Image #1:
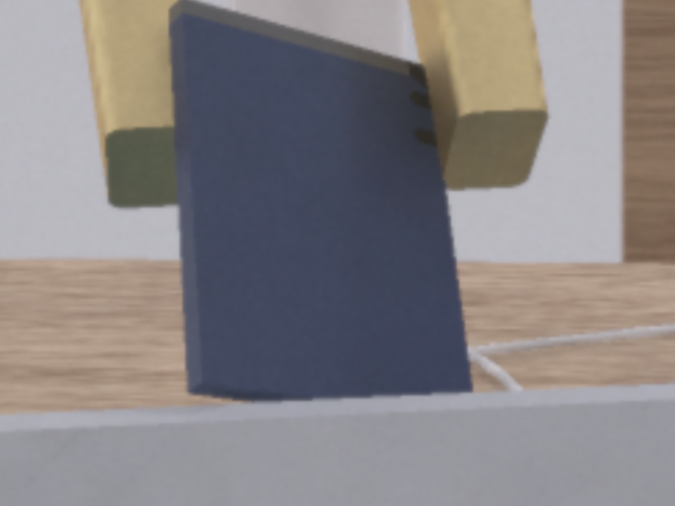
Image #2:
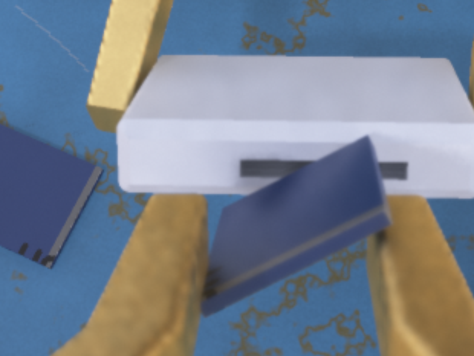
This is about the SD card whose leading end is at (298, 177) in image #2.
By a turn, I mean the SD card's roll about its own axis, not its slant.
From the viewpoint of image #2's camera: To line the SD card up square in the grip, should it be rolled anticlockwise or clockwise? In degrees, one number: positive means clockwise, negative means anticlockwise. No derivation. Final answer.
28

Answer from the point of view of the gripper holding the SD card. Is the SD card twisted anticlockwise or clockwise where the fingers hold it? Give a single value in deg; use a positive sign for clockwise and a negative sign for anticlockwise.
-28
